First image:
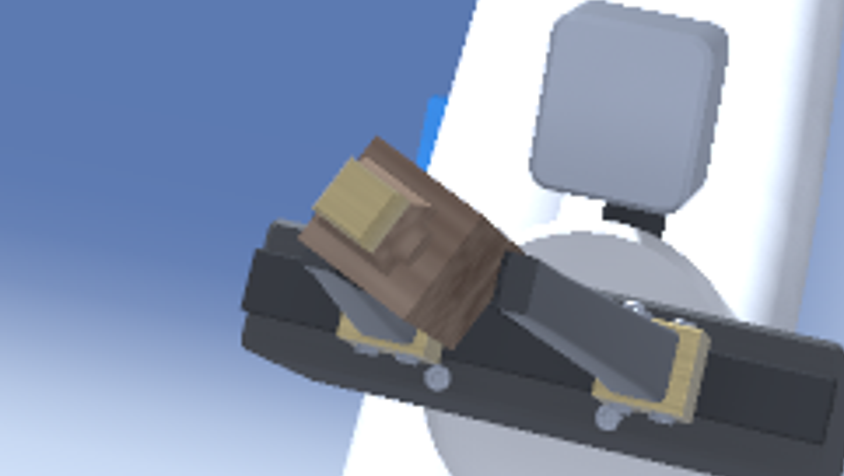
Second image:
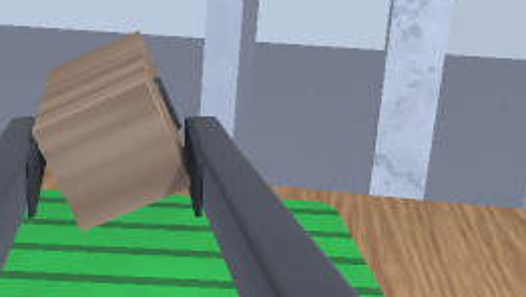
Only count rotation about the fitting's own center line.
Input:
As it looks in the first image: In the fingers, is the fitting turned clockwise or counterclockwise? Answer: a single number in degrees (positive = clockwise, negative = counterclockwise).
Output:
24.2
